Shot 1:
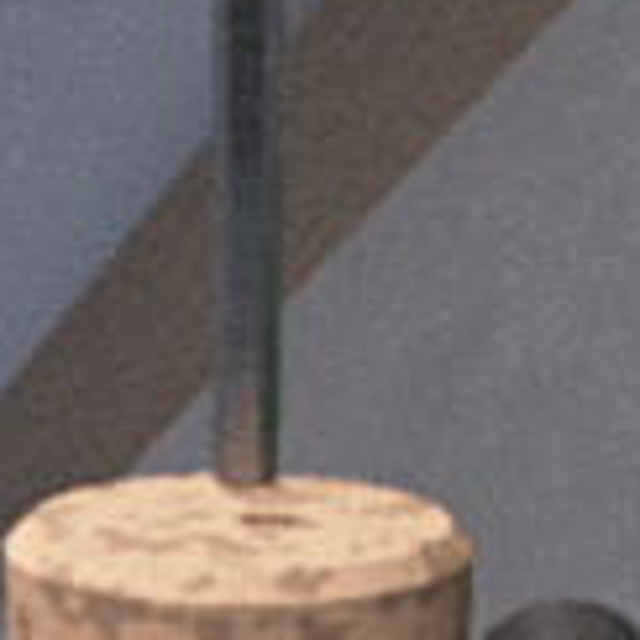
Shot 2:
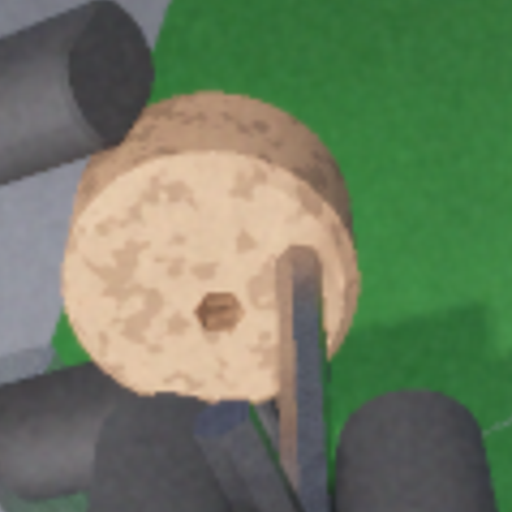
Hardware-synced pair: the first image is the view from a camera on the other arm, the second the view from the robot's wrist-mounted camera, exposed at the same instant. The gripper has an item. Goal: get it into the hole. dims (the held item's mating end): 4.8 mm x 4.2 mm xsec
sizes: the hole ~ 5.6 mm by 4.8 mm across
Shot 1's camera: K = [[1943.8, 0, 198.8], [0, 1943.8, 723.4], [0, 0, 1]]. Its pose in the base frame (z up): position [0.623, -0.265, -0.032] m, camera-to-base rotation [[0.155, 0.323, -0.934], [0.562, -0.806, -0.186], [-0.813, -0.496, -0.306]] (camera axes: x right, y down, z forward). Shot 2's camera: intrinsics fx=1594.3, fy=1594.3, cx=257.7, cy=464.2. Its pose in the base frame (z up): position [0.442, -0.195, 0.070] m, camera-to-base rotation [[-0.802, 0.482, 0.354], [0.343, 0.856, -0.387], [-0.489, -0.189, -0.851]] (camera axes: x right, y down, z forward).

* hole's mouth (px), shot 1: [275, 518]
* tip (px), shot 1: [245, 484]
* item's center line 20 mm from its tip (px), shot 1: [247, 199]
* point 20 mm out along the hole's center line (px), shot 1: [279, 212]
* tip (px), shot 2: [298, 261]
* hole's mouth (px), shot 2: [220, 313]
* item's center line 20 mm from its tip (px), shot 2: [303, 367]
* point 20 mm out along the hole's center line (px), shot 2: [217, 421]
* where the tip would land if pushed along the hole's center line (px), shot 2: [298, 260]
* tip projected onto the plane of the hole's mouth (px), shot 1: [245, 486]
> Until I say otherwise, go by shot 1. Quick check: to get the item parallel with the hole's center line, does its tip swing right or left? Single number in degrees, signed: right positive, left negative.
0
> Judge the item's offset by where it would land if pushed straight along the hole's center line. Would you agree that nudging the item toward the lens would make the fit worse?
No
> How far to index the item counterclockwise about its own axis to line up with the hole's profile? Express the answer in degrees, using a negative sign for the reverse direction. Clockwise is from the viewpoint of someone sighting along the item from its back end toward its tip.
6
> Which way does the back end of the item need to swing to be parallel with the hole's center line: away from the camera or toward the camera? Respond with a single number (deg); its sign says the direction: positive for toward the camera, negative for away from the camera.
0
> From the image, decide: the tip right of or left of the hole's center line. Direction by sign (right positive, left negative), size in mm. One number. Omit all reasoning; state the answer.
-2.1
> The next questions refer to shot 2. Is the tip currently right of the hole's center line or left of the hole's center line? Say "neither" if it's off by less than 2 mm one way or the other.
right
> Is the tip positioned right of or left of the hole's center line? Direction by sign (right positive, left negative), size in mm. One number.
8.3
